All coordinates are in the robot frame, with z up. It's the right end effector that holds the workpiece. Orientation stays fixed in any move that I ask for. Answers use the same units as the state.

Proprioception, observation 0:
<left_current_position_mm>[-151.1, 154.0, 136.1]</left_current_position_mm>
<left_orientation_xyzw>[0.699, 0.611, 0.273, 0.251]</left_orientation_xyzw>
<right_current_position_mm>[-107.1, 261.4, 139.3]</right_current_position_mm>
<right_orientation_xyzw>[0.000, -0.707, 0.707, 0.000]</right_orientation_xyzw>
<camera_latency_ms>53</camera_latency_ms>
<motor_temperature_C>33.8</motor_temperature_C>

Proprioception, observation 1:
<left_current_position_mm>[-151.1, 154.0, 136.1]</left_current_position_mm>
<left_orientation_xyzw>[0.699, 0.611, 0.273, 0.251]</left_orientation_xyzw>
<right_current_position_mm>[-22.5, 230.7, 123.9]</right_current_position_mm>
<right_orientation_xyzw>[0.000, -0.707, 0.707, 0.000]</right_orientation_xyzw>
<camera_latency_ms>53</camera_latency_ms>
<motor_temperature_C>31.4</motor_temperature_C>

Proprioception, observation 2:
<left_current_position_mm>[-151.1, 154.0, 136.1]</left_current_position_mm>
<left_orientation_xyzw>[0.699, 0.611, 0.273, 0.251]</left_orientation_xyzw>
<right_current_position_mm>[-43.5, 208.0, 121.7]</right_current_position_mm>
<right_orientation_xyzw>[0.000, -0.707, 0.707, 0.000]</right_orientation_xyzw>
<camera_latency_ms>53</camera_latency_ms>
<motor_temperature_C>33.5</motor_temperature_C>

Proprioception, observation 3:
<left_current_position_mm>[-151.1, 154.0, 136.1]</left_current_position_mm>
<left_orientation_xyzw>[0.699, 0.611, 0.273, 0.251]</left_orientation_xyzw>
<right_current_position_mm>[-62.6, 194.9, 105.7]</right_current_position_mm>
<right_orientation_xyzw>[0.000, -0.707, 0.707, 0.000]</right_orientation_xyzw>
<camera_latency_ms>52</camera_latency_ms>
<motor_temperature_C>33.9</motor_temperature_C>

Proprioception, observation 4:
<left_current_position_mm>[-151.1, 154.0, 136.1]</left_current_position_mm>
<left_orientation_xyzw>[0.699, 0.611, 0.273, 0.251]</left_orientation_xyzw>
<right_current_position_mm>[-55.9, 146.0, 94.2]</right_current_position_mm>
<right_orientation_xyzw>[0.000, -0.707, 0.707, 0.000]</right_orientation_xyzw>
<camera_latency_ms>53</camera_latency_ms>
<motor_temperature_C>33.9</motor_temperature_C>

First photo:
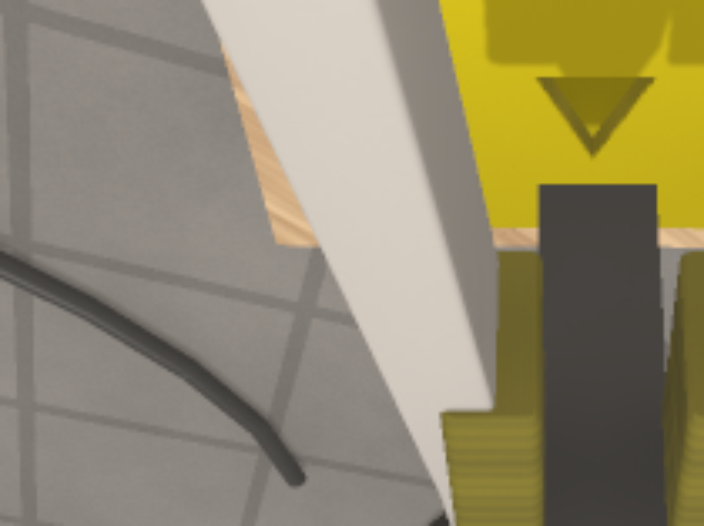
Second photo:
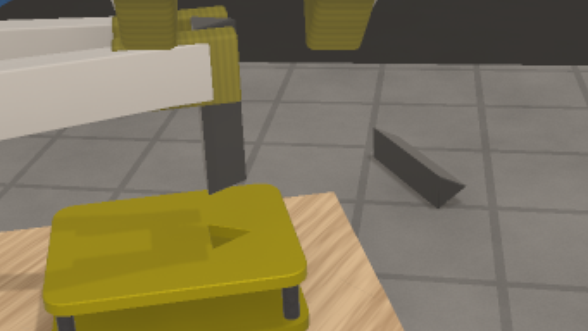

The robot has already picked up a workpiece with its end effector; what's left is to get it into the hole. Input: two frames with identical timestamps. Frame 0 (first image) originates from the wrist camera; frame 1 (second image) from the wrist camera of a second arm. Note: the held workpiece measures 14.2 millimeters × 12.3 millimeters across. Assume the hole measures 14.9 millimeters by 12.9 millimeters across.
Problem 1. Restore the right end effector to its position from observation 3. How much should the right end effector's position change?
[-6.7, 48.9, 11.5]

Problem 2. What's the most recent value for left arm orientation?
[0.699, 0.611, 0.273, 0.251]

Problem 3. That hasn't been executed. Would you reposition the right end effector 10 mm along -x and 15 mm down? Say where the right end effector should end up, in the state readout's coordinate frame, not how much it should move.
[-65.9, 146.0, 79.2]
